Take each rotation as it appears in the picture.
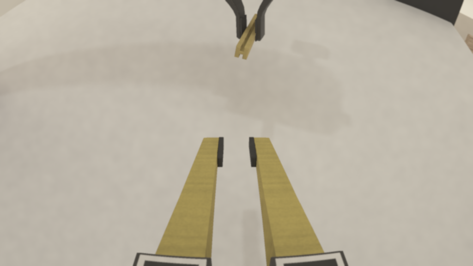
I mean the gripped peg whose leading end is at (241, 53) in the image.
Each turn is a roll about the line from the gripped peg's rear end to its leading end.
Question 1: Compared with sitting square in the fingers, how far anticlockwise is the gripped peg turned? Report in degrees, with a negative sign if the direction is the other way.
-12
